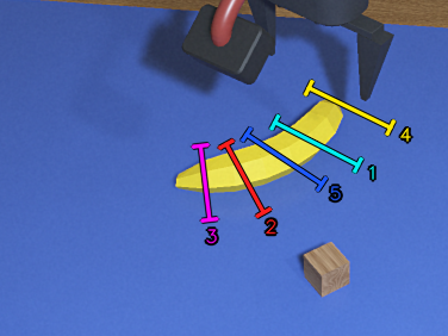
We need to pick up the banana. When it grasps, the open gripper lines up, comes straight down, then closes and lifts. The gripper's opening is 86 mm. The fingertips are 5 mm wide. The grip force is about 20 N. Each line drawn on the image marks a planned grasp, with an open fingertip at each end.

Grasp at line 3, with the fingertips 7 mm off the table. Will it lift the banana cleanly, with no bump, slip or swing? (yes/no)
yes
